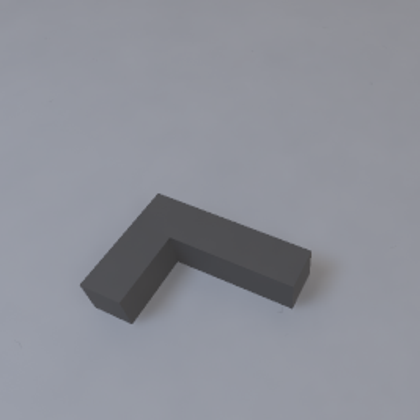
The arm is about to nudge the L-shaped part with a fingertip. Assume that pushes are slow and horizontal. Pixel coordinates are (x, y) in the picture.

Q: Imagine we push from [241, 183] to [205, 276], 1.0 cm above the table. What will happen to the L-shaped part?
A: It slides, and turns clockwise by about 30° (seen from above).
